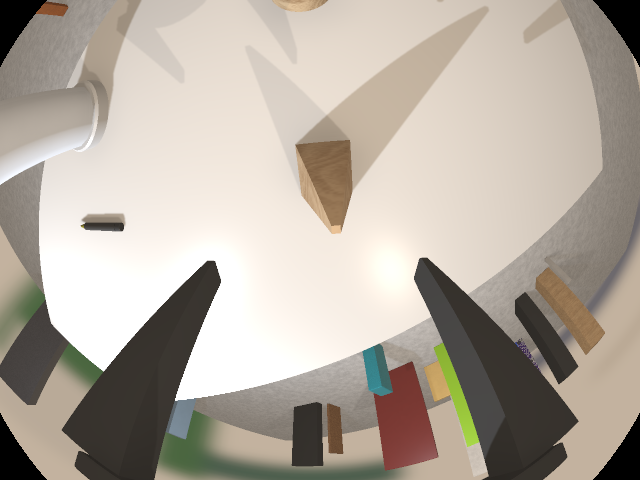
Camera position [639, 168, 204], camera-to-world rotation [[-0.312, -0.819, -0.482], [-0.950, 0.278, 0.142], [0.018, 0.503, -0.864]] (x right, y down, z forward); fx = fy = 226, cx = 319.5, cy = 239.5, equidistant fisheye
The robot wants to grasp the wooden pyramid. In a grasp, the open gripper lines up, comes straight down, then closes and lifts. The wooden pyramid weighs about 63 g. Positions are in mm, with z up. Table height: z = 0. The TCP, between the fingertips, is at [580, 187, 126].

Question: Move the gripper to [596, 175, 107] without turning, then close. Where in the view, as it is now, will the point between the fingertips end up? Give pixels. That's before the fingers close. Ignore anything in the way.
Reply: [331, 213]

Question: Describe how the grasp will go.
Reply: It's held firmly, and lifts cleanly.

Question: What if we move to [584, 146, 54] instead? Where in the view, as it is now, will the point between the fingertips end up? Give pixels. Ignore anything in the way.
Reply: [369, 186]

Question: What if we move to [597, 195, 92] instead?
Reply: [293, 211]

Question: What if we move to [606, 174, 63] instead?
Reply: [323, 172]

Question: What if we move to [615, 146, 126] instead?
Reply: [394, 167]
